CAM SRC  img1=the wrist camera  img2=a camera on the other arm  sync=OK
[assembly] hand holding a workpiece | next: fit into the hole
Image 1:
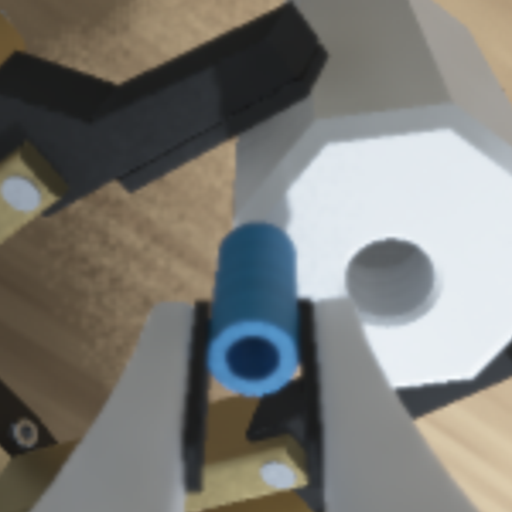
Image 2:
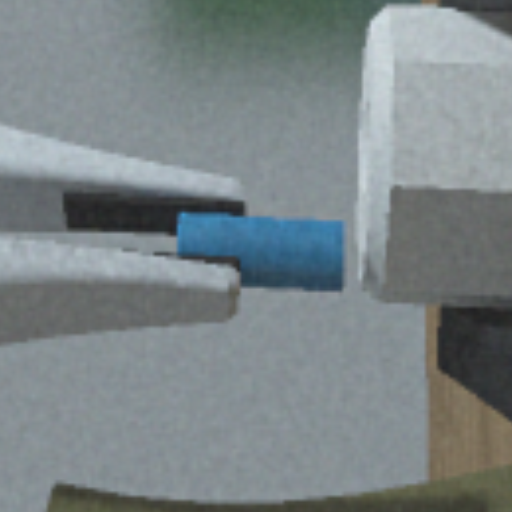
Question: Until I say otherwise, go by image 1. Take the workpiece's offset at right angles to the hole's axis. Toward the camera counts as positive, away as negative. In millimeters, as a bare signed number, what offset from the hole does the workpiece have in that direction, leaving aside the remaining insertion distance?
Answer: 5.7
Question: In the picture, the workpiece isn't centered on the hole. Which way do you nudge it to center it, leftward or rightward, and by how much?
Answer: Rightward, 12.7 mm
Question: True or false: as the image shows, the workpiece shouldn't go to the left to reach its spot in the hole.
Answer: True
